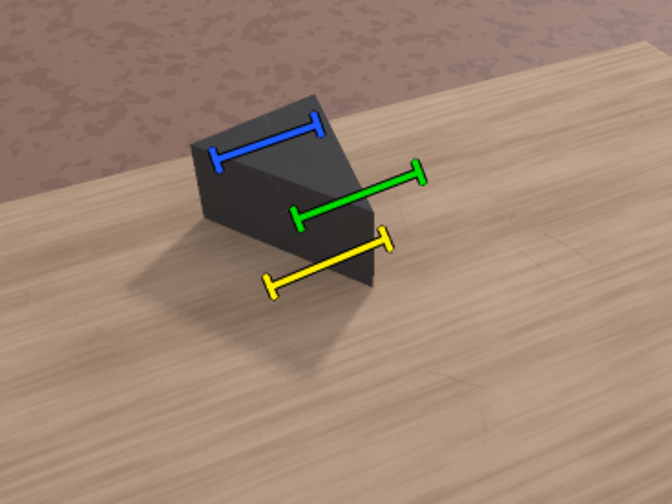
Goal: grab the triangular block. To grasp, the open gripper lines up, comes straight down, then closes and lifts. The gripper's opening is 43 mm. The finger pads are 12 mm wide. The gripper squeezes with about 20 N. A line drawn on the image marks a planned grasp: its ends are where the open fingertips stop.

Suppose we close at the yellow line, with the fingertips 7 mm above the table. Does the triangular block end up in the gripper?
Yes
